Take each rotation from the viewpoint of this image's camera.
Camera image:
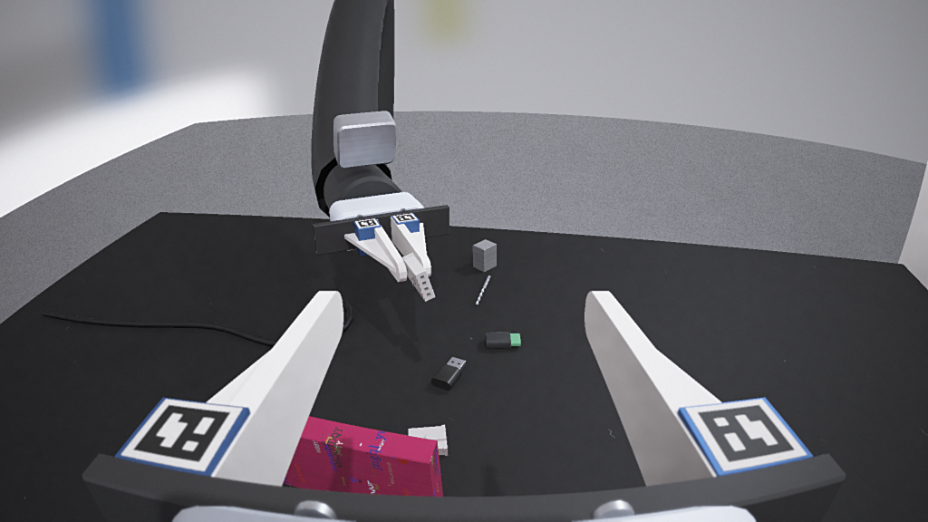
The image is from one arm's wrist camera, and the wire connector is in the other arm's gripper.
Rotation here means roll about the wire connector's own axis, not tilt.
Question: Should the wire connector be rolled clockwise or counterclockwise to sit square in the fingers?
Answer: clockwise
